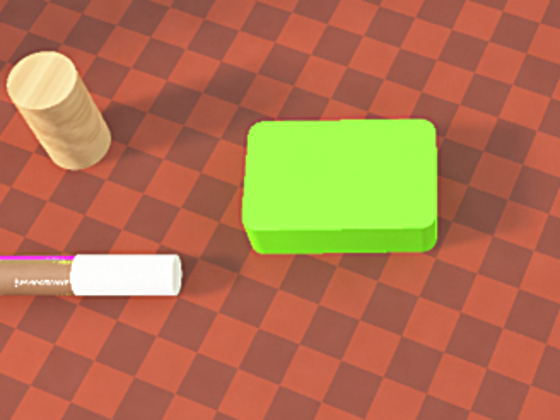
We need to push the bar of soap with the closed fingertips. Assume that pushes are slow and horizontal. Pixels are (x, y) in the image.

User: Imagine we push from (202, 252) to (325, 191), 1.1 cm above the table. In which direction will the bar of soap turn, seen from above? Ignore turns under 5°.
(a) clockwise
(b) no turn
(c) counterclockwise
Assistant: b

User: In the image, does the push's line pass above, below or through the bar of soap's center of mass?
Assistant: Through it

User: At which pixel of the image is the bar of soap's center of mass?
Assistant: (343, 186)
